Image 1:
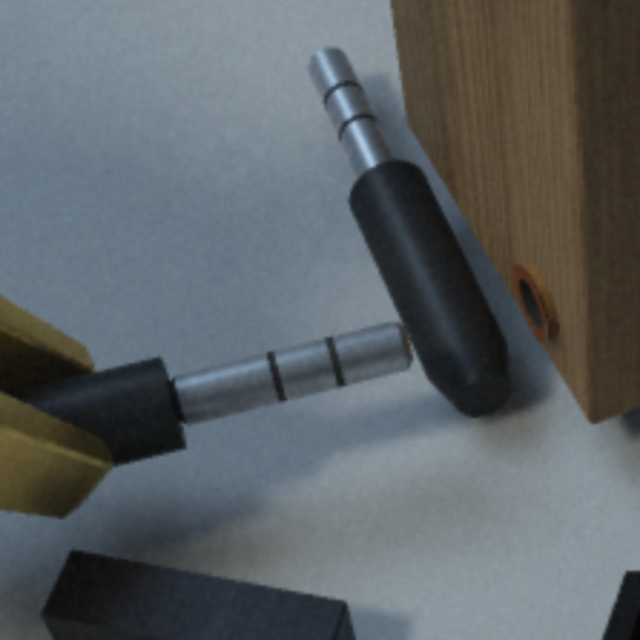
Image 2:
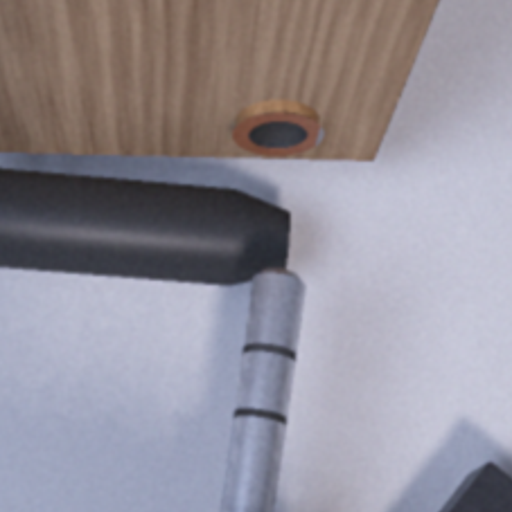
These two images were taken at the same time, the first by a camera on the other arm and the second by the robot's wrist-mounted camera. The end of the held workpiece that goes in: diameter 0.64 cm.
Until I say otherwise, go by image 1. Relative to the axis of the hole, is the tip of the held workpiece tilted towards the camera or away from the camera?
towards

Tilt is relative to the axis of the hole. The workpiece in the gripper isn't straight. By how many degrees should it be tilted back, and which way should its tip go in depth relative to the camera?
6.6°, tip away from the camera

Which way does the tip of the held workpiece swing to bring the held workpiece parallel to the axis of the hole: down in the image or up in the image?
up

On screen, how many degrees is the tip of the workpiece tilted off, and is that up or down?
6.2°, down

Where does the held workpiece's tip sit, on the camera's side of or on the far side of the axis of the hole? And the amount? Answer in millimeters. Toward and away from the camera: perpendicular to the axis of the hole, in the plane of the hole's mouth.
camera's side, 0.7 mm

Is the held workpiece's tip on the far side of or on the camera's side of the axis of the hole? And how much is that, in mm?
camera's side, 0.7 mm
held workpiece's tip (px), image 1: (408, 343)
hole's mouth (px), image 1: (531, 304)
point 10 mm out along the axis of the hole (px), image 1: (459, 331)
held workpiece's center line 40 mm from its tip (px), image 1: (93, 422)
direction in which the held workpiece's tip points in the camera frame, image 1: [0.96, -0.26, 0.11]
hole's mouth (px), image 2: (277, 135)
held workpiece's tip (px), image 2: (280, 275)
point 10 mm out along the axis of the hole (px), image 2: (279, 220)
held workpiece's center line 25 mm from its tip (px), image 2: (250, 486)
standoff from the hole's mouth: 16.8 mm
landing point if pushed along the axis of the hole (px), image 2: (278, 130)
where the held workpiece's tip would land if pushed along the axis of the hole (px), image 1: (530, 298)
